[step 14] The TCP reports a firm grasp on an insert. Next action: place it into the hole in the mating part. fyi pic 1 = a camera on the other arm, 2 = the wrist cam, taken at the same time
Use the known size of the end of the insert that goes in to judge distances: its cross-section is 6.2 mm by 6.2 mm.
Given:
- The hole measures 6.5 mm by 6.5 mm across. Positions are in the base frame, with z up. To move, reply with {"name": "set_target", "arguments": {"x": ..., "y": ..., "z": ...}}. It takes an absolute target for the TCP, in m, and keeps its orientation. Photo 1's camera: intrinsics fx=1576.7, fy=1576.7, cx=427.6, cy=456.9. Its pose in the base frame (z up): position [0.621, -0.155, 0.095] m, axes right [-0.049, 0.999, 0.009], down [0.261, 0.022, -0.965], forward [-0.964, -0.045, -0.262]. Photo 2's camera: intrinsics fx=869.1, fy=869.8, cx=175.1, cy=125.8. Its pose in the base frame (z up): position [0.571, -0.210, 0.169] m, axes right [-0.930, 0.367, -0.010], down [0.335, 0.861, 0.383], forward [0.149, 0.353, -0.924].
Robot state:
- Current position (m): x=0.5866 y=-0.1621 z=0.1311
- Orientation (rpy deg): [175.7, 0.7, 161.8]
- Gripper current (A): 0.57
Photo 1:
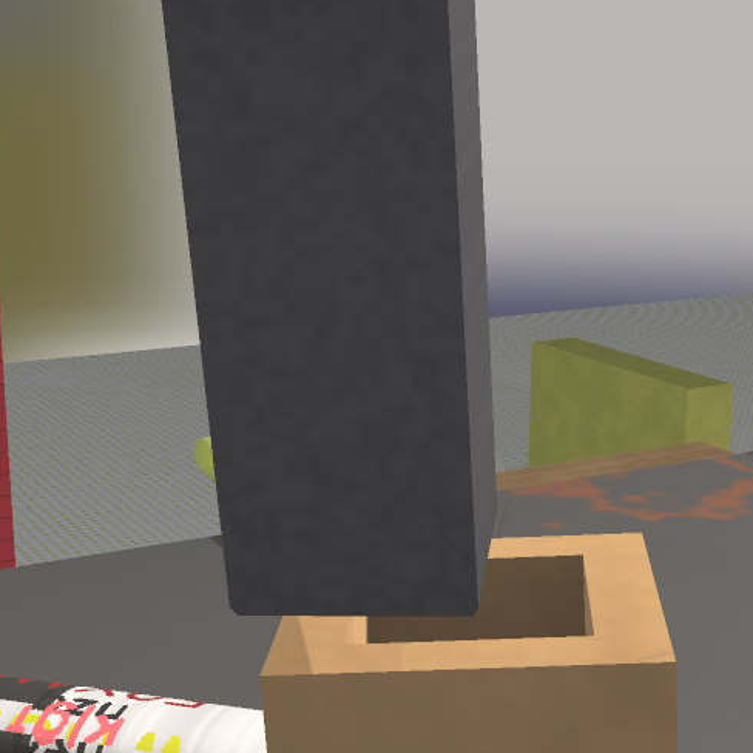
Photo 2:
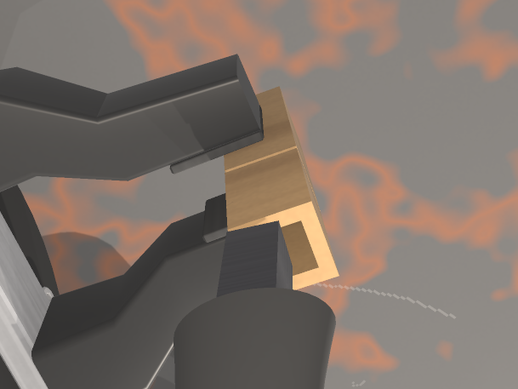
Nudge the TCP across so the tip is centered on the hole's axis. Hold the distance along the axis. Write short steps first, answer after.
Now at x=0.5866 y=-0.1621 z=0.1311
Move by x=-0.0022 y=0.0025 z=0.0002
x: 0.5866 - 0.0022 = 0.5844
y: -0.1621 + 0.0025 = -0.1596
z: 0.1311 + 0.0002 = 0.1313
=> {"name": "set_target", "arguments": {"x": 0.5844, "y": -0.1596, "z": 0.1313}}
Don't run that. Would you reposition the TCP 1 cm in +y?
{"name": "set_target", "arguments": {"x": 0.5866, "y": -0.1521, "z": 0.1311}}
